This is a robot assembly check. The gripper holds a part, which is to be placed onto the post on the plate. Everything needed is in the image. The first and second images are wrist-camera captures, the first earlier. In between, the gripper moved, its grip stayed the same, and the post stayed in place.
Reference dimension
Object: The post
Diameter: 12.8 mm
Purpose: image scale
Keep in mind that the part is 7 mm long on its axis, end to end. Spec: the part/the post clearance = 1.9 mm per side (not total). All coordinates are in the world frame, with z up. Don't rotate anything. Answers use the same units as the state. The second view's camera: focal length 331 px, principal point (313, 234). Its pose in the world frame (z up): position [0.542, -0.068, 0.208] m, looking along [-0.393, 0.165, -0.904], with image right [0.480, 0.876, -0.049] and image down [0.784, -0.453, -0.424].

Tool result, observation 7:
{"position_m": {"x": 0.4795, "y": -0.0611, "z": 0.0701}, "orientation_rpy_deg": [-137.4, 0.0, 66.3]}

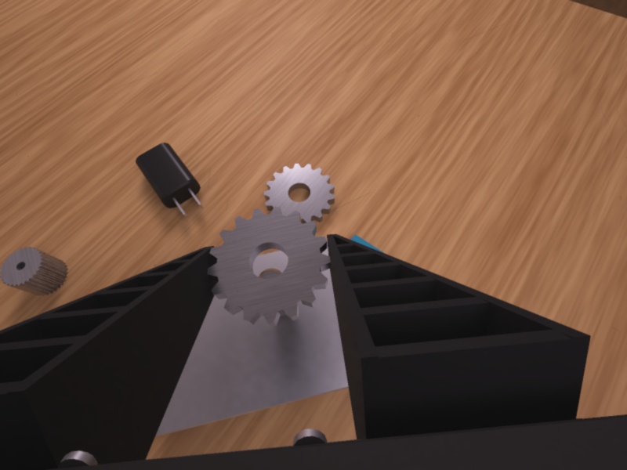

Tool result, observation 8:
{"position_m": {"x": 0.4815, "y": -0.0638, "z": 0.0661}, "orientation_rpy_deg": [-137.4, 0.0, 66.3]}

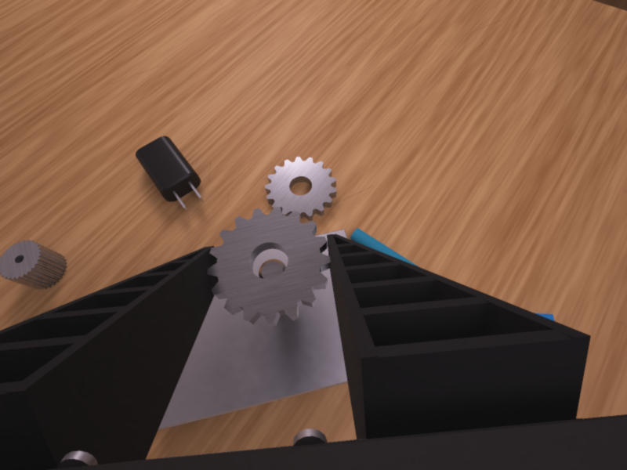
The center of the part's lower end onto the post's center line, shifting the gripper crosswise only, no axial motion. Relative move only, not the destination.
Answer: {"x": 0.0015, "y": -0.0007, "z": 0.0000}

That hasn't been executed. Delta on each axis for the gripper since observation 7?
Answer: {"x": 0.0020, "y": -0.0027, "z": -0.0040}
